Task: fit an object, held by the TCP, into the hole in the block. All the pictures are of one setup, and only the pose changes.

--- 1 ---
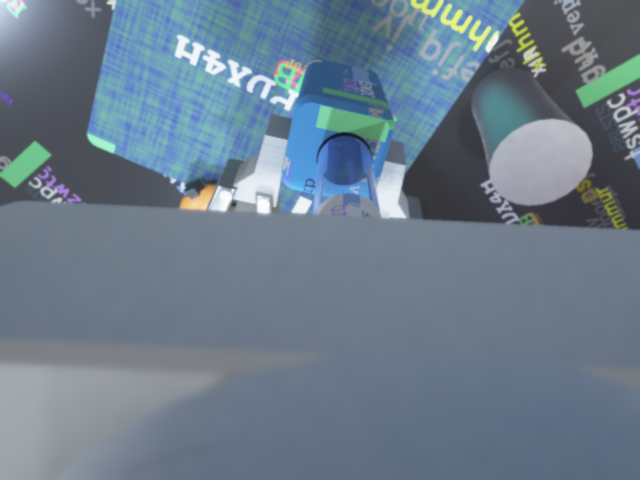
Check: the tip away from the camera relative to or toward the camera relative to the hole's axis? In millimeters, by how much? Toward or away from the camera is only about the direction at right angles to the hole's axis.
0.0 mm
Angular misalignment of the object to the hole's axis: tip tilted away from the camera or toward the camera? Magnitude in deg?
0 degrees
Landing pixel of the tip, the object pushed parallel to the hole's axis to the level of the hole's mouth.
(344, 159)

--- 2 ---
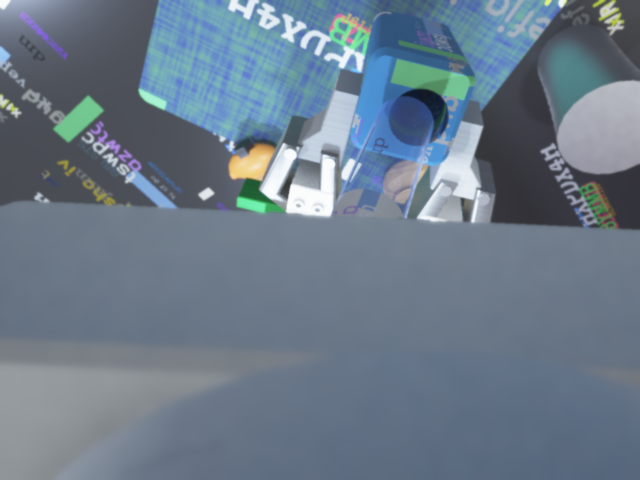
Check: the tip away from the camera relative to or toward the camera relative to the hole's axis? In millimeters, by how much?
1.4 mm toward
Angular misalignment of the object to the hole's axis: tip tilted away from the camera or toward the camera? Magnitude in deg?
8 degrees toward
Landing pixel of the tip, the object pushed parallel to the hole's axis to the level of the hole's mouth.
(404, 116)

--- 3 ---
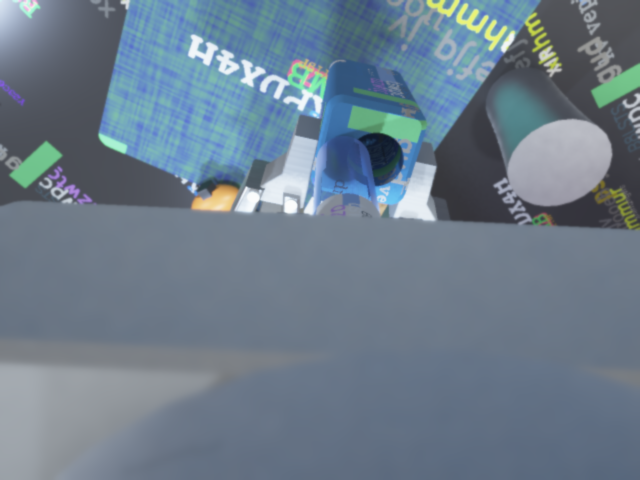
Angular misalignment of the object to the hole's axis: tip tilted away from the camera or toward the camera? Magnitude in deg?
0 degrees
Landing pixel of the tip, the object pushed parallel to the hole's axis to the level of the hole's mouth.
(343, 160)
